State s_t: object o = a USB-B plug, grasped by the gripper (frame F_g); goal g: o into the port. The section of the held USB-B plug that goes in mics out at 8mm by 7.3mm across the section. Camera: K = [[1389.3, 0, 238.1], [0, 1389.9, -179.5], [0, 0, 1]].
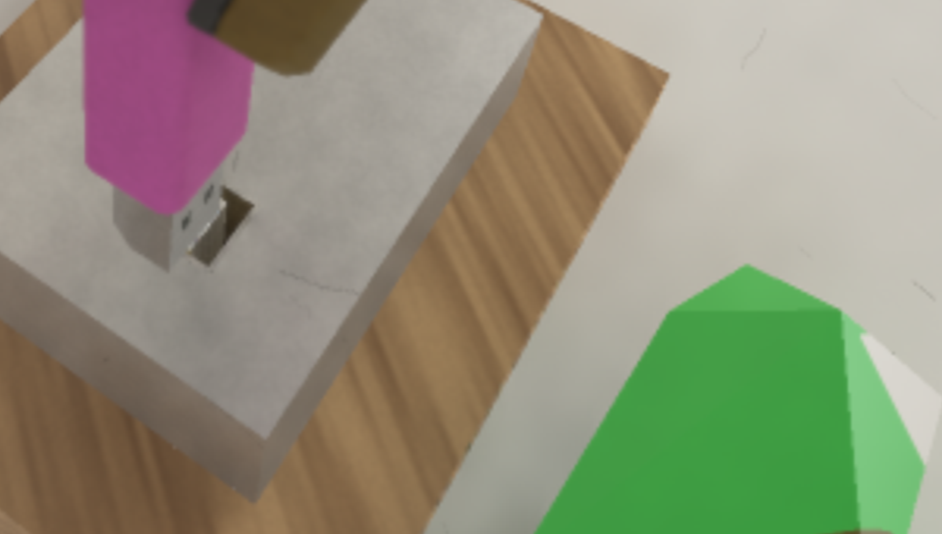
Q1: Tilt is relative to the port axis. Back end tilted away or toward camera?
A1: away
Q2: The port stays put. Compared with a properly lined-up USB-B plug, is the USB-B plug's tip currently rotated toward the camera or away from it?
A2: The tip is rotated 3.9° toward the camera.
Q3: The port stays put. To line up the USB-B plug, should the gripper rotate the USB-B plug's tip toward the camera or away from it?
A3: Rotate the tip 3.9° away from the camera.
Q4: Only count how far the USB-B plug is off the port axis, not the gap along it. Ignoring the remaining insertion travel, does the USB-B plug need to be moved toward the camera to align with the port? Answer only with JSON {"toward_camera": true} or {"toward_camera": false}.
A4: {"toward_camera": false}
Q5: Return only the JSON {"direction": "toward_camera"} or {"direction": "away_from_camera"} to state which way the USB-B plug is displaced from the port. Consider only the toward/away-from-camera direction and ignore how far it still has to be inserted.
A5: {"direction": "toward_camera"}
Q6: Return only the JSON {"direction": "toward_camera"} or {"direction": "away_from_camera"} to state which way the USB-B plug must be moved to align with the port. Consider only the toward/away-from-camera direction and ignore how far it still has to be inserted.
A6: {"direction": "away_from_camera"}
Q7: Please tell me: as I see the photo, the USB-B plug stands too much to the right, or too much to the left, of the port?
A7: Too much to the left
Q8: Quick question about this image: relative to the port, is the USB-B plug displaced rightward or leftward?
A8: It's displaced leftward.
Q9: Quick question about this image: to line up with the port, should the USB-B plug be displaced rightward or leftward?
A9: It should be displaced rightward.
